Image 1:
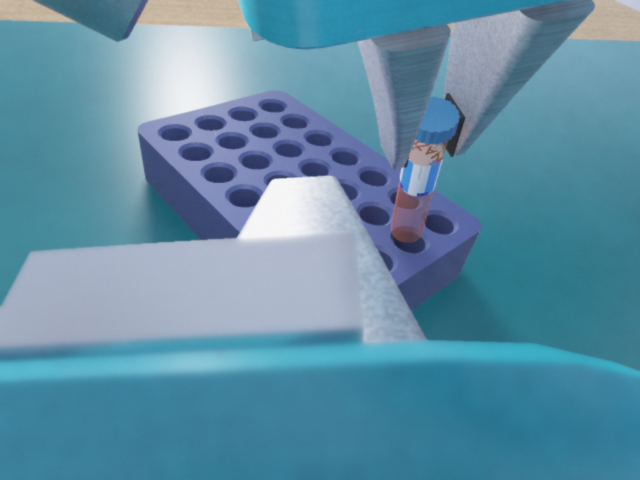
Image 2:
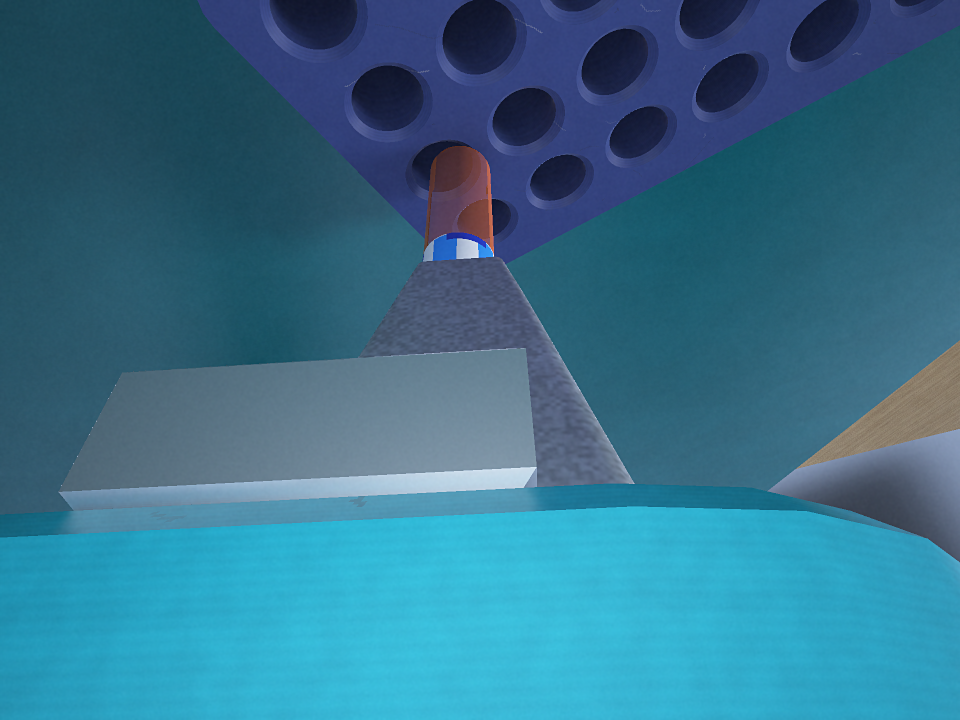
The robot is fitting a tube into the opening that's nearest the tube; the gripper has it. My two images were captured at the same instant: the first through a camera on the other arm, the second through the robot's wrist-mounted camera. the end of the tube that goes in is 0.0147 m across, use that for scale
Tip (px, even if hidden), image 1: (406, 230)
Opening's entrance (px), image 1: (410, 239)
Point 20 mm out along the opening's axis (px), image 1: (421, 206)
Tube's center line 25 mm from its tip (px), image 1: (413, 198)
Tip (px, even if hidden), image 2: (460, 171)
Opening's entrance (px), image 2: (443, 172)
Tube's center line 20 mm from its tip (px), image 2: (459, 218)
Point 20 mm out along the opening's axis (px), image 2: (460, 230)
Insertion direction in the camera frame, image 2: [-0.23, -0.83, 0.50]
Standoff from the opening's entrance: 2.0 mm
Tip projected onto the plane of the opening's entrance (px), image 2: (458, 166)
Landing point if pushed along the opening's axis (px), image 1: (405, 234)

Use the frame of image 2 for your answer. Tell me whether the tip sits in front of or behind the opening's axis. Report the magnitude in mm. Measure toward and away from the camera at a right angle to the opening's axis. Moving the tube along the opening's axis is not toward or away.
0.4 mm in front

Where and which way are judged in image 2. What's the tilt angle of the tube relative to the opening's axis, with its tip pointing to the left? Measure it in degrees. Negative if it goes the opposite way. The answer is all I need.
-10

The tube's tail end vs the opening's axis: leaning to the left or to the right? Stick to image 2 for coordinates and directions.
Left

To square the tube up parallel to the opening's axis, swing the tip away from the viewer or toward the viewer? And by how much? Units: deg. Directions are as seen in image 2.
13° toward

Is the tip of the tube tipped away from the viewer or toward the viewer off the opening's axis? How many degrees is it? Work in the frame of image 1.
16° away
